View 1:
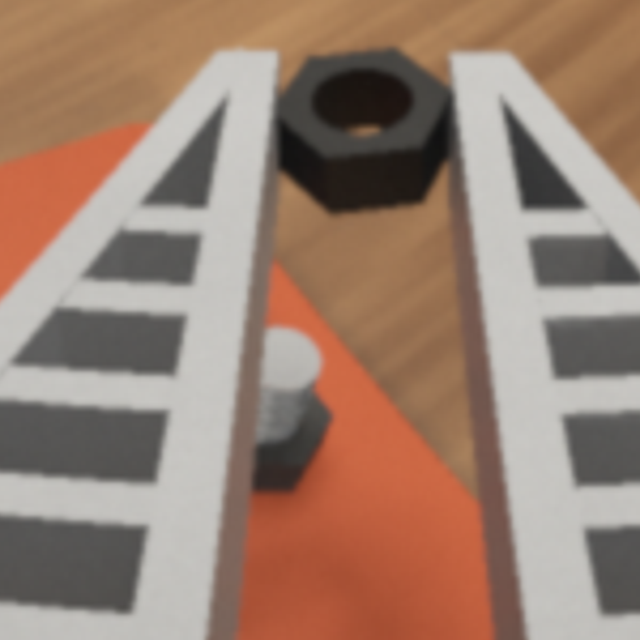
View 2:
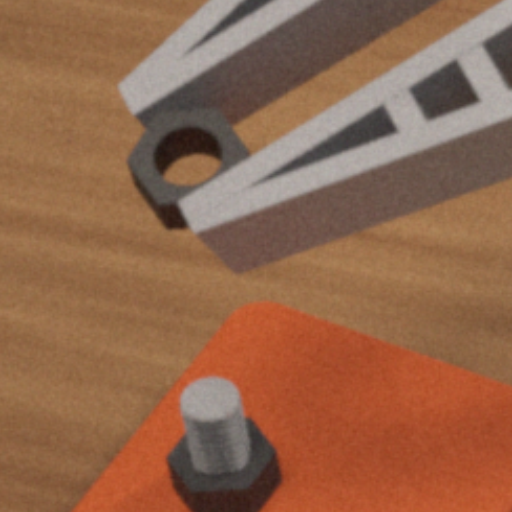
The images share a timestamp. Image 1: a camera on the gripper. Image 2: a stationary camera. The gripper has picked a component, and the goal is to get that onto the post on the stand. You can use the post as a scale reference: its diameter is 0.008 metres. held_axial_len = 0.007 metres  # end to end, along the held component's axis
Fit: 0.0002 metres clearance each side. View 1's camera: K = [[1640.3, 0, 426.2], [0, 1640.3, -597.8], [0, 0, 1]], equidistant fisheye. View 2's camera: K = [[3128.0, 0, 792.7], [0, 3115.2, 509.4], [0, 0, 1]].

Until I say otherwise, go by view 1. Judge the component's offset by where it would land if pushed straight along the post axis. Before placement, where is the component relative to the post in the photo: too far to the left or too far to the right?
It's too far to the right.

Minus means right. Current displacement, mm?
-1 mm

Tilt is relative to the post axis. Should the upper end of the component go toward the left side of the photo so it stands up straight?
No

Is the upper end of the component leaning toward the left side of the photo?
Yes

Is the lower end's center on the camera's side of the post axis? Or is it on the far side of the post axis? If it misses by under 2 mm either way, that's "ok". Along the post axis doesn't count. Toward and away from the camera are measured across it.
Camera's side

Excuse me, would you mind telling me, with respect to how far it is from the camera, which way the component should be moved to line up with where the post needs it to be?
Farther from the camera

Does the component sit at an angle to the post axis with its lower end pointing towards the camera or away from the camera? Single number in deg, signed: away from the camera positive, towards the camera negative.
-2.9
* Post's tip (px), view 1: (283, 356)
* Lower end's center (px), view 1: (365, 160)
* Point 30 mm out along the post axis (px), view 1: (344, 173)
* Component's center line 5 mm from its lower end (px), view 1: (363, 116)
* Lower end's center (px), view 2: (196, 184)
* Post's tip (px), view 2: (209, 397)
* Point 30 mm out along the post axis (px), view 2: (174, 236)
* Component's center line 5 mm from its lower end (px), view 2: (190, 163)
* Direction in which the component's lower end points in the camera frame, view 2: [-0.02, 0.41, 0.91]
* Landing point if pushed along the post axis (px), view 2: (237, 384)
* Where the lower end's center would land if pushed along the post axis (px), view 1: (286, 390)
